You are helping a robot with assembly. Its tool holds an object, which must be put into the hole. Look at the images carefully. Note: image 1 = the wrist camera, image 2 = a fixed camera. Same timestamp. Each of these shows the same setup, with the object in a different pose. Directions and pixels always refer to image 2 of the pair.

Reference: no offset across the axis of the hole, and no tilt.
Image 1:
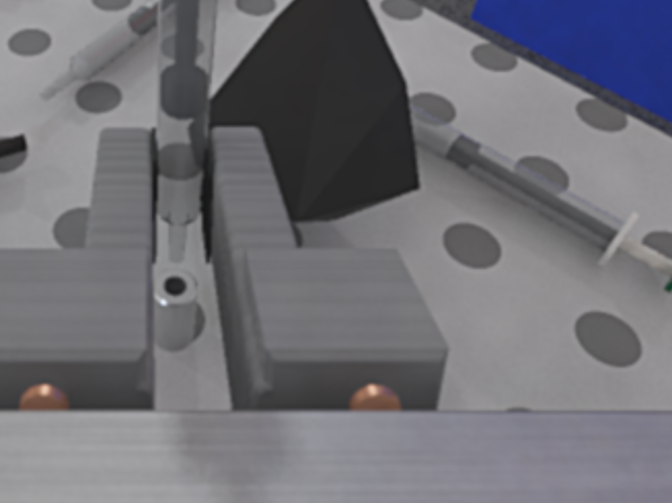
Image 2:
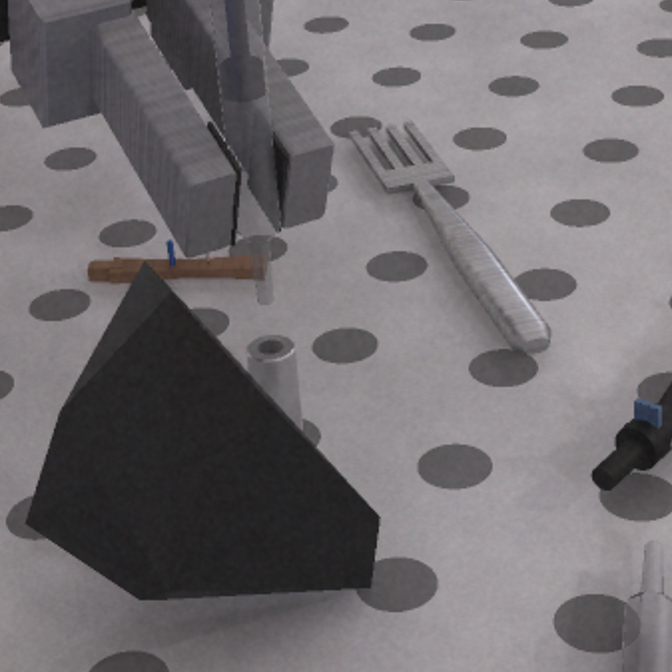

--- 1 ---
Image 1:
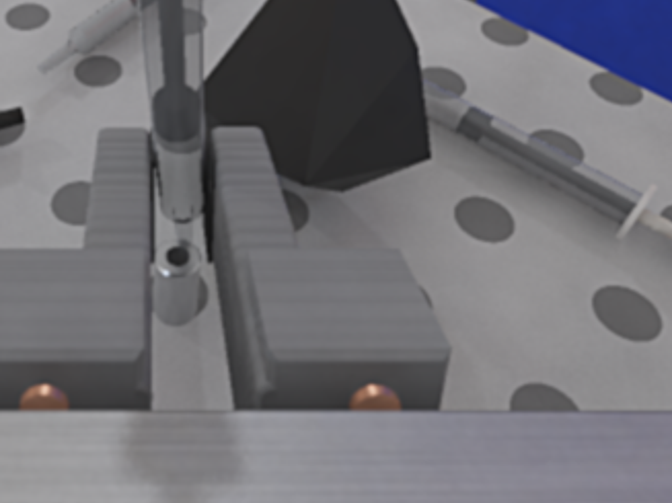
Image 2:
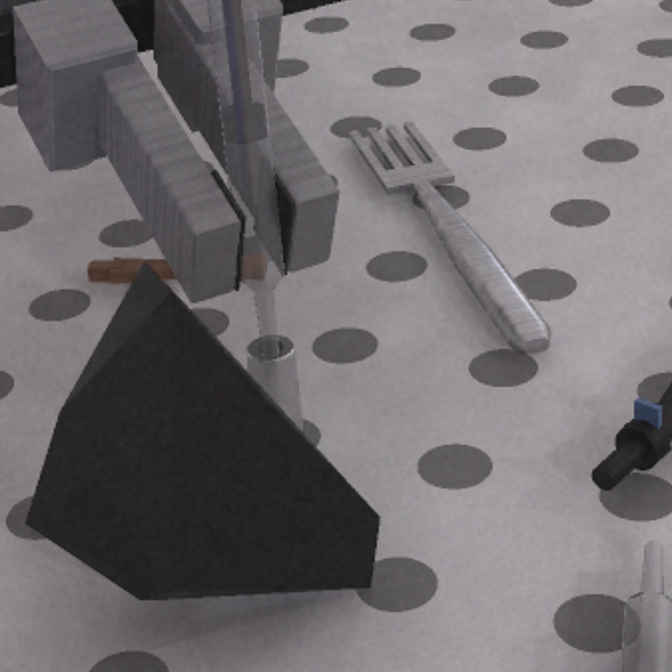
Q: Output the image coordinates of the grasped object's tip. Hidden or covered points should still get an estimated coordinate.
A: [271, 355]
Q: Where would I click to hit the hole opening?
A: [270, 347]
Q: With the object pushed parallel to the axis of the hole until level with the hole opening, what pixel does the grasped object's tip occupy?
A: [271, 357]
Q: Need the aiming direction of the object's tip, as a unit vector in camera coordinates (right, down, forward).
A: [0.10, 0.95, 0.30]

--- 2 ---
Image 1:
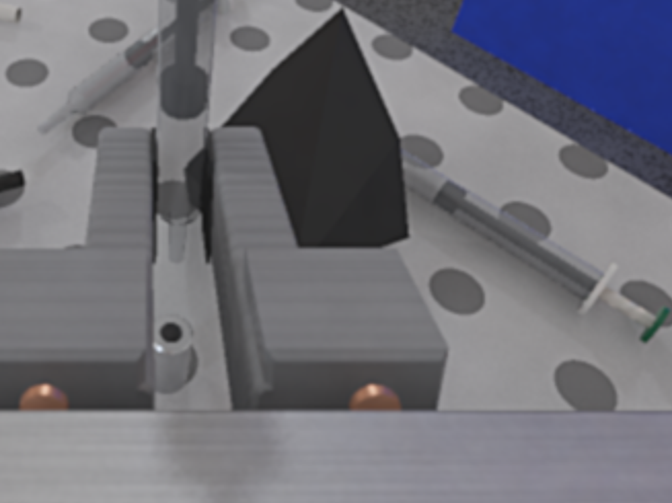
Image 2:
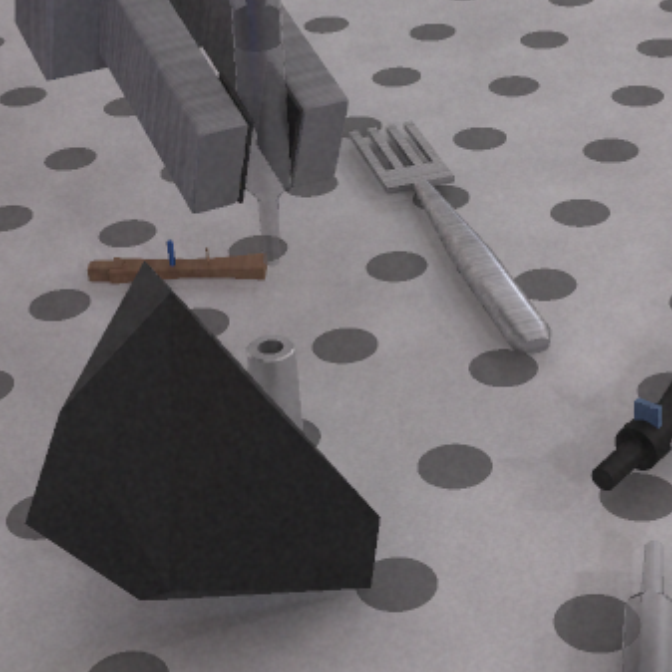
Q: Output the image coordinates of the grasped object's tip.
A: [272, 262]
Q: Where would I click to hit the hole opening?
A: [270, 347]
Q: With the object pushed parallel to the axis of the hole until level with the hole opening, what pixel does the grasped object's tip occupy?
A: [281, 358]
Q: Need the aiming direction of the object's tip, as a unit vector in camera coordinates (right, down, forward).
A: [0.05, 0.88, 0.46]

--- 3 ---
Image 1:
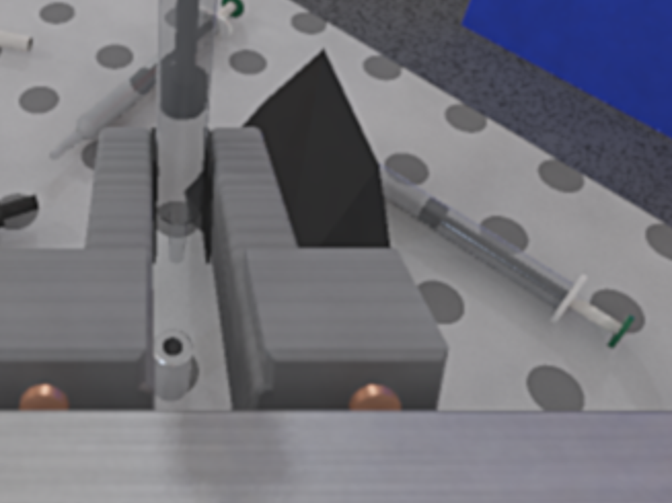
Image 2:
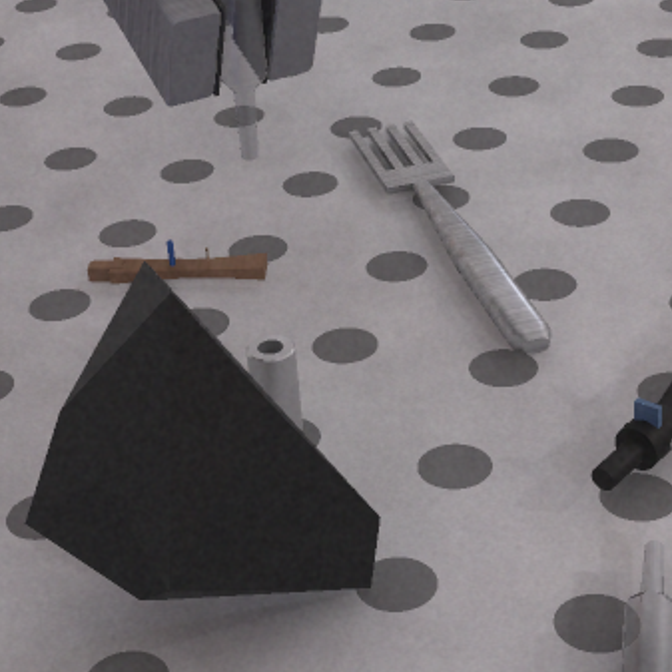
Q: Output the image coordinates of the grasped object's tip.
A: [250, 156]
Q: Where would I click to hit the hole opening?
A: [270, 347]
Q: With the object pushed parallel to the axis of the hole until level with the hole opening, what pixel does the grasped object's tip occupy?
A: [269, 341]
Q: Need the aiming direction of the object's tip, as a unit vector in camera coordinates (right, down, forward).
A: [0.07, 0.87, 0.48]
